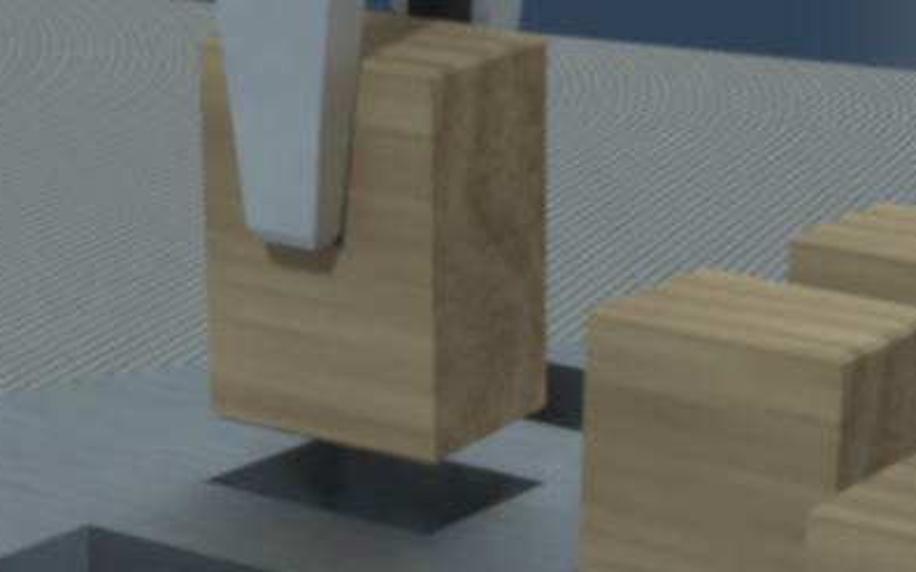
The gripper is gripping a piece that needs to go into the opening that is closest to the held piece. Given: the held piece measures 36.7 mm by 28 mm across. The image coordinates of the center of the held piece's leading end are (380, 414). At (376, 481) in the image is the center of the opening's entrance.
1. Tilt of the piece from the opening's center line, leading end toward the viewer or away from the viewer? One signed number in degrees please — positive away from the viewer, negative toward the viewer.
2

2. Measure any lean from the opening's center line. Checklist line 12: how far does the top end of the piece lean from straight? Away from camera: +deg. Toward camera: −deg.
-2°

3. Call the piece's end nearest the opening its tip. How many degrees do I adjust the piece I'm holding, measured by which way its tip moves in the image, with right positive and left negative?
-2°

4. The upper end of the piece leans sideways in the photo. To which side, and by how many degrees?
Left, 2°

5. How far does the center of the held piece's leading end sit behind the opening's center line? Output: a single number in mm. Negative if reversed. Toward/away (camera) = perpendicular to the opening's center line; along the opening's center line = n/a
3.2

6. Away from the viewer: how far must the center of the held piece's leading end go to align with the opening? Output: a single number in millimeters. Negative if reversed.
-3.2

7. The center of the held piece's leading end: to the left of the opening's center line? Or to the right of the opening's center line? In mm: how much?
0.4 mm right

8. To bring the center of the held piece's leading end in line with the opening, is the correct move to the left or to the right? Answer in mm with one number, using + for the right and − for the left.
-0.4

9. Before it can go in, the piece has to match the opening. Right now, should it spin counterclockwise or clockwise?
clockwise

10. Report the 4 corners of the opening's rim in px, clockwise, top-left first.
(202, 481), (331, 432), (547, 482), (426, 535)

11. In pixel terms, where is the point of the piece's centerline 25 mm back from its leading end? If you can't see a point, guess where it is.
(377, 241)

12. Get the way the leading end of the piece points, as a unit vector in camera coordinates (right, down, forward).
[-0.03, 0.95, 0.32]

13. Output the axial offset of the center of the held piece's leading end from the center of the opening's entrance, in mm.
8.9

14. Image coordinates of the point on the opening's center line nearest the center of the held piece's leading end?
(377, 420)

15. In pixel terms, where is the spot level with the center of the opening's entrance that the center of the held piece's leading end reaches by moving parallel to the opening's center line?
(379, 474)

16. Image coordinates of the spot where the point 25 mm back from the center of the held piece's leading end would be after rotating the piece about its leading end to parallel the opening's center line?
(383, 239)

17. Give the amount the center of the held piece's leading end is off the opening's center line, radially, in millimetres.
3.2
